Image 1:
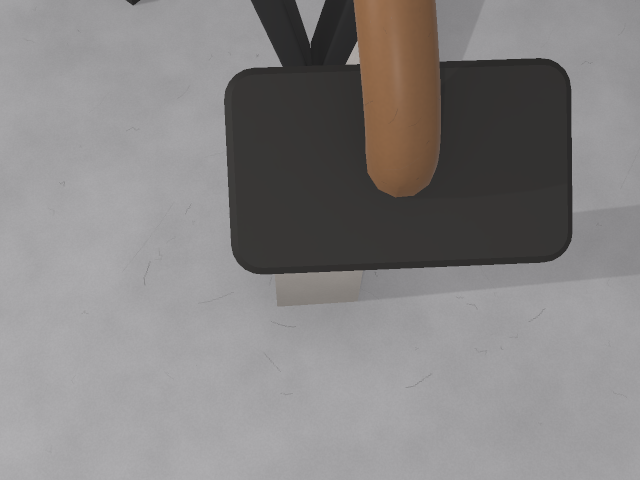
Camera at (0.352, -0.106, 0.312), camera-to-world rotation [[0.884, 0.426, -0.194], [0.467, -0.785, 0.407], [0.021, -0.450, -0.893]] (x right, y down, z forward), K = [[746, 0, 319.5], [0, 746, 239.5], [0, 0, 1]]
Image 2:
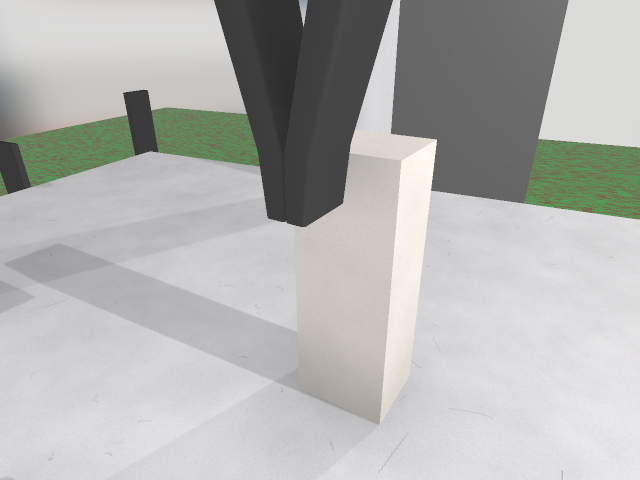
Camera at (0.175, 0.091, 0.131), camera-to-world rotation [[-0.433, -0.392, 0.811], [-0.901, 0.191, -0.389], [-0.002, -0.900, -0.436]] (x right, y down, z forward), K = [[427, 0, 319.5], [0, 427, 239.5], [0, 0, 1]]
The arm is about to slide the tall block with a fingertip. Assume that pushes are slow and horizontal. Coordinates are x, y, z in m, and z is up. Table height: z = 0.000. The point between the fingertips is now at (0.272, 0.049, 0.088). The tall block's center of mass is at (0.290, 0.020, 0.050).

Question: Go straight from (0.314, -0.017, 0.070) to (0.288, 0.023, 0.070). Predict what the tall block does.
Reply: It starts to tip over.

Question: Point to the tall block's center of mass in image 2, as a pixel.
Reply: (359, 278)
